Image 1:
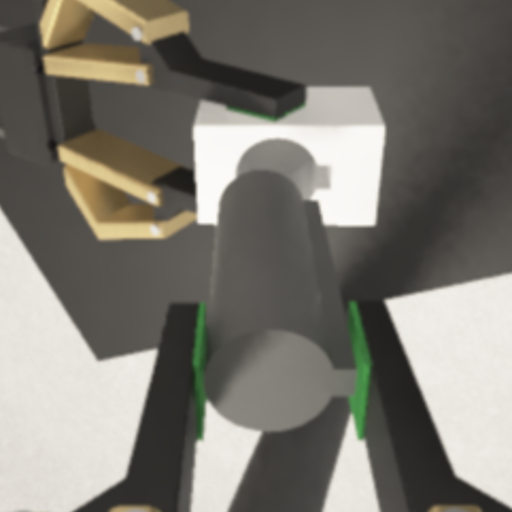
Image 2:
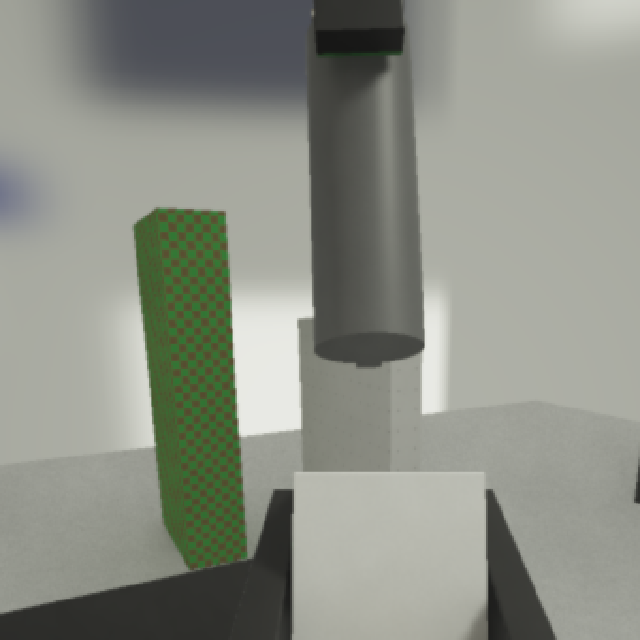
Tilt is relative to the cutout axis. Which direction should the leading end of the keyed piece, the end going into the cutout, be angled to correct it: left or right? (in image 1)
right
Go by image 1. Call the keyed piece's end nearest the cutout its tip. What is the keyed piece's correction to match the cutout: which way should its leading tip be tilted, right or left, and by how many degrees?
Right, 2 degrees
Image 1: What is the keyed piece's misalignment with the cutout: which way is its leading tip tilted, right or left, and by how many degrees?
Left, 2 degrees
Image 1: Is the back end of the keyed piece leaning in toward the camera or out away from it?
toward
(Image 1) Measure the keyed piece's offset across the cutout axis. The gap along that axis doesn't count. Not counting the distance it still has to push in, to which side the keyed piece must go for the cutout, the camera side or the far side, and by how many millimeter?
To the far side, 3 mm.
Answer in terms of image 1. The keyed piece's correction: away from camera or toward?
Away from the camera.
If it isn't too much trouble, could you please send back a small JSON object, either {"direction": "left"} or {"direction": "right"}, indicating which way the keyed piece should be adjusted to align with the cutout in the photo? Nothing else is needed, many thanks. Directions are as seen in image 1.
{"direction": "right"}
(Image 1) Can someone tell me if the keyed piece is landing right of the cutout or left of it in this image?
It's landing left of it.
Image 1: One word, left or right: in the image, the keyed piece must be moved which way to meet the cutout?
right
